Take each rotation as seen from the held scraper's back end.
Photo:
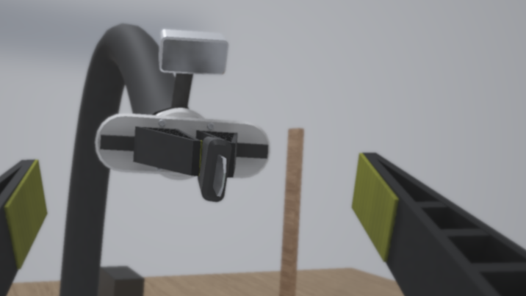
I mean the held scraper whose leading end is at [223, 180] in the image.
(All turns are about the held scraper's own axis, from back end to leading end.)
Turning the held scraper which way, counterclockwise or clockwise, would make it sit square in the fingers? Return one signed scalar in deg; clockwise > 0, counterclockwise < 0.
5

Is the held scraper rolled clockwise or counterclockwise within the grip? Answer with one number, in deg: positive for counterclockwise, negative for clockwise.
5
